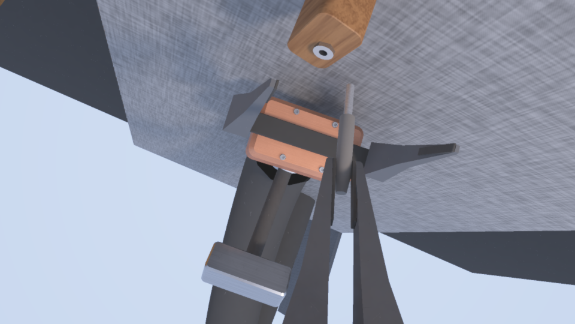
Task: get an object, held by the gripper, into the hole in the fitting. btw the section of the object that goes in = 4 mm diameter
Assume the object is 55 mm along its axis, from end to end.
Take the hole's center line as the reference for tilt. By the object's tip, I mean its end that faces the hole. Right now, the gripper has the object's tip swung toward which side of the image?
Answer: Left

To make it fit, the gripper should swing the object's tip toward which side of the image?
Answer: Right

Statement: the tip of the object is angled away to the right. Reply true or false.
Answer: false

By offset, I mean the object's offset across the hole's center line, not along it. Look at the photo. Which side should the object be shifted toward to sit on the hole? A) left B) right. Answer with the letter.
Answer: A

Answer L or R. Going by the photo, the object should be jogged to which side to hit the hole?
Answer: L

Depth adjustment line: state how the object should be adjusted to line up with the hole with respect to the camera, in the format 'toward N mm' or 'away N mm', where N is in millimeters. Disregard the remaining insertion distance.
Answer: toward 3 mm

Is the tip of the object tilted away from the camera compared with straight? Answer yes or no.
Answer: yes
